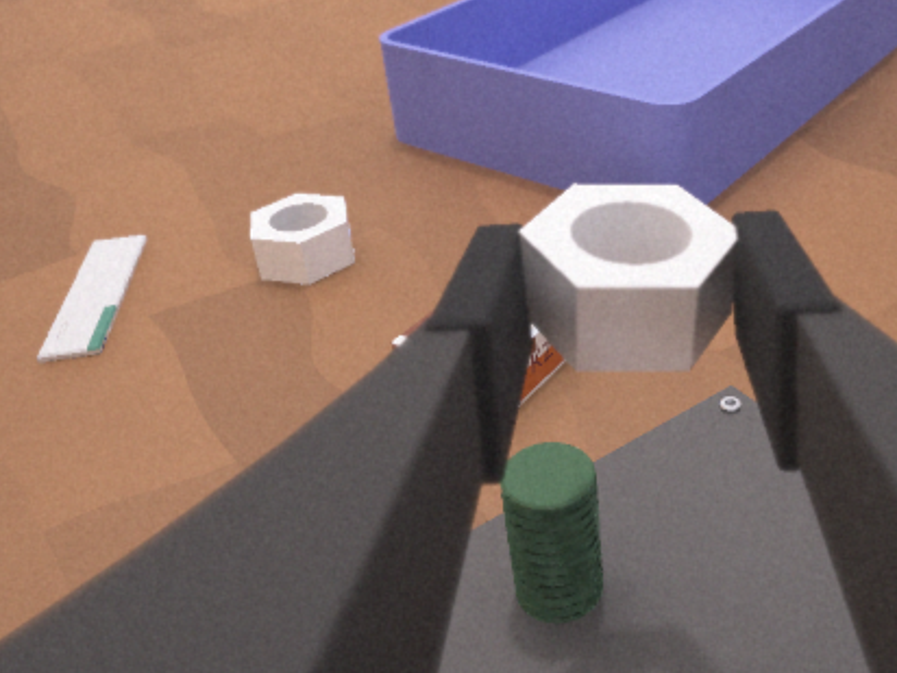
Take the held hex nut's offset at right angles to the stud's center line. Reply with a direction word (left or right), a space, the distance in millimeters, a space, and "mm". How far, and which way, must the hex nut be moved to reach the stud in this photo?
left 14 mm
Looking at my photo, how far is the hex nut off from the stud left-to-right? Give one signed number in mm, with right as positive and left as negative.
+14 mm
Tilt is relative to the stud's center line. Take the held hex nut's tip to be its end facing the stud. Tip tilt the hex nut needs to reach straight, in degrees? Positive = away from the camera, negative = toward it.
-2°
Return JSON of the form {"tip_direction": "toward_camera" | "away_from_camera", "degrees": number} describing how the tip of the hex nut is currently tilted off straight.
{"tip_direction": "away_from_camera", "degrees": 2}
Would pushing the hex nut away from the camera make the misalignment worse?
No
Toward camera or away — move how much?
6 mm away from the camera.
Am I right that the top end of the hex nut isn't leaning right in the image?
No
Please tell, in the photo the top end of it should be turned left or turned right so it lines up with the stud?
left
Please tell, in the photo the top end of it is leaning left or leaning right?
right
